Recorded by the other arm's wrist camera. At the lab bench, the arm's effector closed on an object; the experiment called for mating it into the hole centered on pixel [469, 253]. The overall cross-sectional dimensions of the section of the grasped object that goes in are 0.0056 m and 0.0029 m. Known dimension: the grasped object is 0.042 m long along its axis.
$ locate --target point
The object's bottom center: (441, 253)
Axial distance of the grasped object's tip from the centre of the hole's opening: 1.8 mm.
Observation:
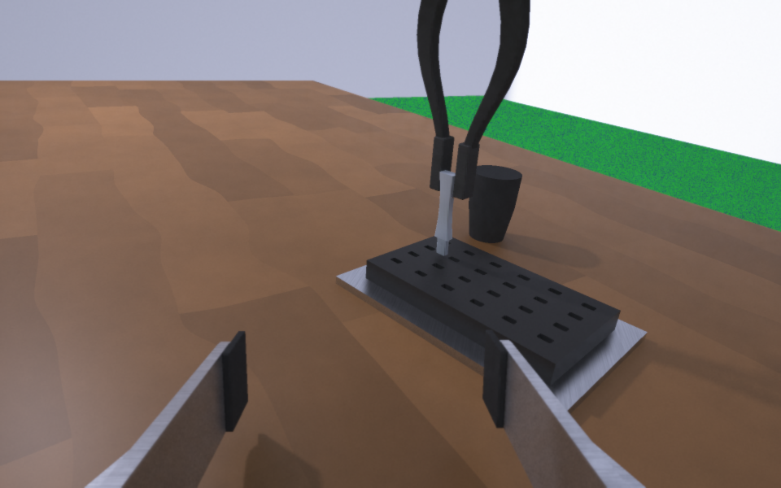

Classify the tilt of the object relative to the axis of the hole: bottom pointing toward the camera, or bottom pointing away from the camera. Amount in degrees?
Away, 2 degrees

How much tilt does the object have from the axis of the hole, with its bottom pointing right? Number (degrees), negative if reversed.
2

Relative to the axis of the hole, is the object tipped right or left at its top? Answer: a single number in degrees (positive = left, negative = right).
2

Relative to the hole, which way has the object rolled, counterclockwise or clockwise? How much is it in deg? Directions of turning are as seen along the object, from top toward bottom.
Unclear from this view: probably between 20 degrees clockwise and 22 degrees counterclockwise. A closer look or another angle would help.

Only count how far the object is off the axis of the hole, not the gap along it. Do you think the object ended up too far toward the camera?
Yes

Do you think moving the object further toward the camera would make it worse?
Yes

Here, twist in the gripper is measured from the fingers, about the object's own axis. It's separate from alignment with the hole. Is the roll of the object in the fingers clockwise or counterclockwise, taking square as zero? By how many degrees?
Hard to tell from this view: probably between 23 degrees clockwise and 19 degrees counterclockwise. A closer look or another angle would help.
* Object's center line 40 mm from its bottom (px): (448, 177)
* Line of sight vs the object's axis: 63 degrees
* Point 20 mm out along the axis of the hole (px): (474, 217)
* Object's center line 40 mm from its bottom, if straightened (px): (451, 177)
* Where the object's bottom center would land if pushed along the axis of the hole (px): (441, 256)
